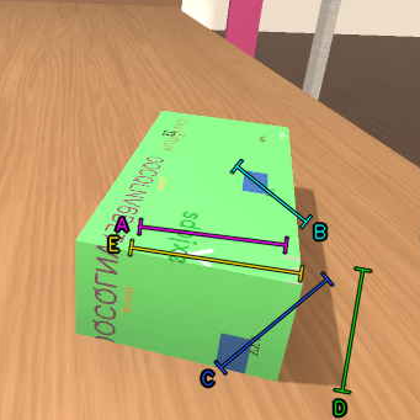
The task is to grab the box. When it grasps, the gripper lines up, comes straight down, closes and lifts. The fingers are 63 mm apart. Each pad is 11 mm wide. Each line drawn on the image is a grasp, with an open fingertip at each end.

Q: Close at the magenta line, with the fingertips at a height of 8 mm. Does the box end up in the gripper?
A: No
